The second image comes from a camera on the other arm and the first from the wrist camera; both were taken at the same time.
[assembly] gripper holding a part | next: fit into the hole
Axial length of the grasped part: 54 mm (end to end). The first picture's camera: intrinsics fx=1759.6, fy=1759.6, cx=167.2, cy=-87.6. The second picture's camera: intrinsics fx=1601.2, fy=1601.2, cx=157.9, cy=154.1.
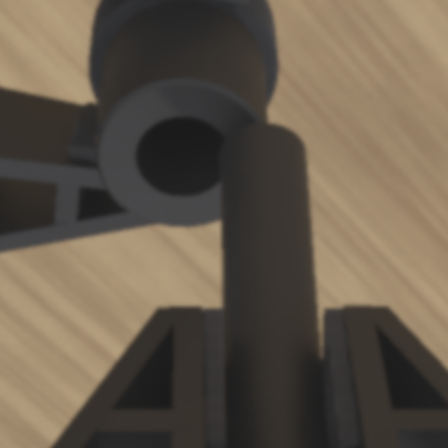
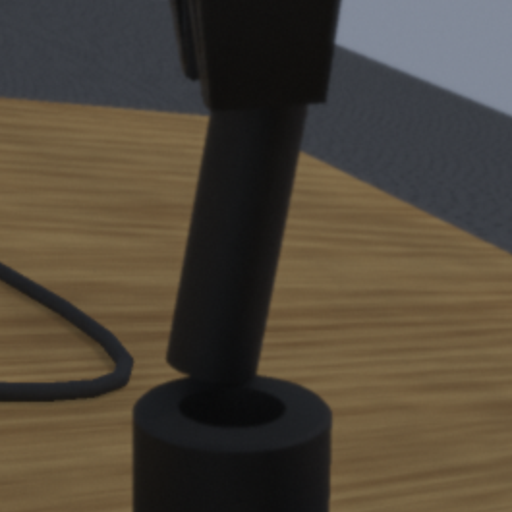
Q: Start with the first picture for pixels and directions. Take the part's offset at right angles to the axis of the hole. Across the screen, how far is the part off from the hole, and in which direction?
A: 7.5 mm to the right
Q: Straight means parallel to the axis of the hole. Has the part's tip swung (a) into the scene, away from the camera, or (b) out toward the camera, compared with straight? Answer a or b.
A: b
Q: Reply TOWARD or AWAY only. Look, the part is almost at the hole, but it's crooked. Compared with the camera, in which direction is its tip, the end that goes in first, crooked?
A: TOWARD
